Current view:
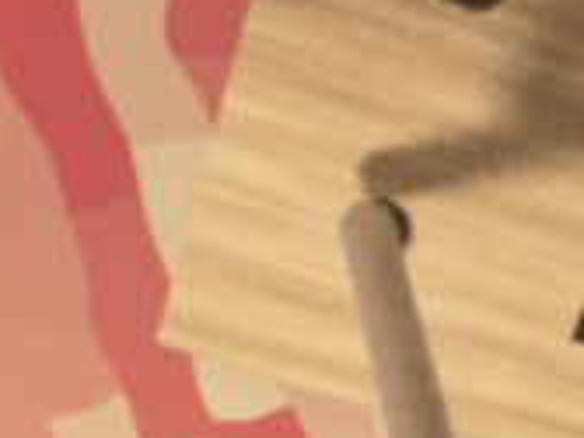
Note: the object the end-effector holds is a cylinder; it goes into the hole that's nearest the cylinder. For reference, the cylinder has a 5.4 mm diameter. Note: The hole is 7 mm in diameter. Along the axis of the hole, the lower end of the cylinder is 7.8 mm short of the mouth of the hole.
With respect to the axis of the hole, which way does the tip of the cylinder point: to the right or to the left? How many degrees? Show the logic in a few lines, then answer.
Tip at (365,221)
30 mm back along its center line: (411,399)
If it were straight, that would be at (344,342)
The difference has a component of 76.0 px to the right
At about 11.96 px/mm, that's 76.0 / 11.96 = 6.4 mm
Its tail end leans asin(6.4 / 30) = 12° that way, so its tip points to the left
Answer: 12° left
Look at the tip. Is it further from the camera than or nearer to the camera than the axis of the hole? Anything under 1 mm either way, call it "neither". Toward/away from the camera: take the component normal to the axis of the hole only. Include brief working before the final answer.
Tip at (365,221), hole at (378,231)
Gap along the axis ≈ 7.8 mm
Pushed straight in, it lands at (369,195)
Its miss has a component of 34.0 px nearer to the camera
Scale that way ≈ 9.31 px/mm
Offset = 34.0 / 9.31 = 3.7 mm
Answer: Nearer
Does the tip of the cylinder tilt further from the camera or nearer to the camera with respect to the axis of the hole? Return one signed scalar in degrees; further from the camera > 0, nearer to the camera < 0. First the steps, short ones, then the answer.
Tip at (365,221)
30 mm back along its center line: (411,399)
If it were straight, that would be at (344,342)
The difference has a component of 50.3 px further from the camera
At about 10.92 px/mm, that's 50.3 / 10.92 = 4.6 mm
Its tail end leans asin(4.6 / 30) = 9° that way, so its tip points nearer to the camera
Answer: -9
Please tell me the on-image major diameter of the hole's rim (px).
67
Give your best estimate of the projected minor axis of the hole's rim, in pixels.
63
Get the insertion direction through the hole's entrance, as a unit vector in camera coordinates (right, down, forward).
[0.00, -0.51, 0.86]
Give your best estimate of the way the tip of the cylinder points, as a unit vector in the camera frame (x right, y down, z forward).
[-0.18, -0.65, 0.74]
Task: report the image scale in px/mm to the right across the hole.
9.7
